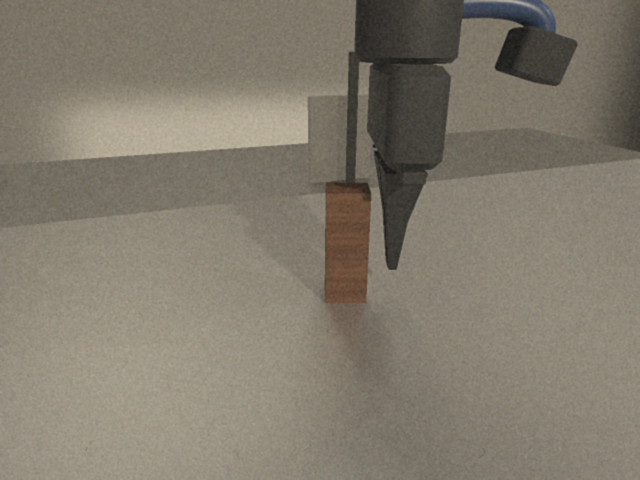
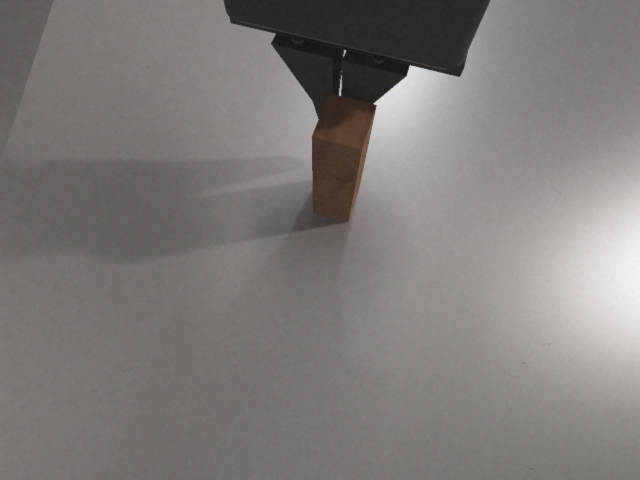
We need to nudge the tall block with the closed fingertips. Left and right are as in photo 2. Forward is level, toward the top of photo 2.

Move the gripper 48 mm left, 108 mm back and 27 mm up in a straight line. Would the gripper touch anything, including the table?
Yes
